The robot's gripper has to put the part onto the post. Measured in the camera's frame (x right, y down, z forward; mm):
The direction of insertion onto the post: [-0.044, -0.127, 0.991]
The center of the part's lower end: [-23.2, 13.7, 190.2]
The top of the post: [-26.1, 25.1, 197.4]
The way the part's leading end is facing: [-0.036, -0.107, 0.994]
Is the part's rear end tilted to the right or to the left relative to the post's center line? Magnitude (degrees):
0.5 degrees left

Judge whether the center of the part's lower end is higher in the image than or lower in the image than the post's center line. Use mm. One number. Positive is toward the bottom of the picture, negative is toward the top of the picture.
-12

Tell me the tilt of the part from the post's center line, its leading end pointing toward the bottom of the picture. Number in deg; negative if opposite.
1.2

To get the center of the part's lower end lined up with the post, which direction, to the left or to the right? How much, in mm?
3 mm left
